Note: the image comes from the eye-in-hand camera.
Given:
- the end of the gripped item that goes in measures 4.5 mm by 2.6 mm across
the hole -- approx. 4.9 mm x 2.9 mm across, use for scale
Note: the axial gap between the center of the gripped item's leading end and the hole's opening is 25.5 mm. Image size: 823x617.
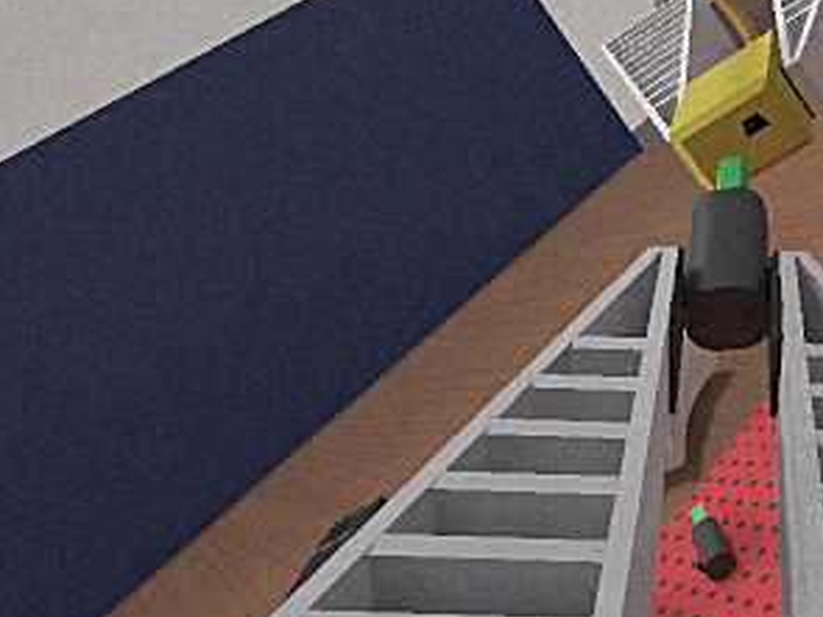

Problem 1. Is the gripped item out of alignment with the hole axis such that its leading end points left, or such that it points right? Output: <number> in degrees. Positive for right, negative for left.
-3.6

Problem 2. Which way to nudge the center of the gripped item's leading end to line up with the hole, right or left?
right

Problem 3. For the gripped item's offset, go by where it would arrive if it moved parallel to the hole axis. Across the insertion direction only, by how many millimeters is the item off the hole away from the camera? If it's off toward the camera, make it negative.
-2.6 mm

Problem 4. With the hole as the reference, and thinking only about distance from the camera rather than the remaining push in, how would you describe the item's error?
Closer to the camera than the target

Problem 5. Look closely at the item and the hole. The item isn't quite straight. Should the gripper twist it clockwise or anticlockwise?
anticlockwise

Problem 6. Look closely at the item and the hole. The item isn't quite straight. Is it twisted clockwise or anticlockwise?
clockwise

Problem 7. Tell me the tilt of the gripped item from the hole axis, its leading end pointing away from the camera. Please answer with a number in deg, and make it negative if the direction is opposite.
-5.0

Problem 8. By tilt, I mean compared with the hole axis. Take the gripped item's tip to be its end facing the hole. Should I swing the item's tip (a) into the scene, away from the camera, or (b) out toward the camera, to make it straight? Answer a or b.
a

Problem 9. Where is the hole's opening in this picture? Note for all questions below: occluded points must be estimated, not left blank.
(754, 124)

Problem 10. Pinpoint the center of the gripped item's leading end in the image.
(732, 165)

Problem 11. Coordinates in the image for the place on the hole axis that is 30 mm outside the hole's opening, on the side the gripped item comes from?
(744, 197)

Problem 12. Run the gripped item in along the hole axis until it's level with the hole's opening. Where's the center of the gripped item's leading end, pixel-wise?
(742, 107)
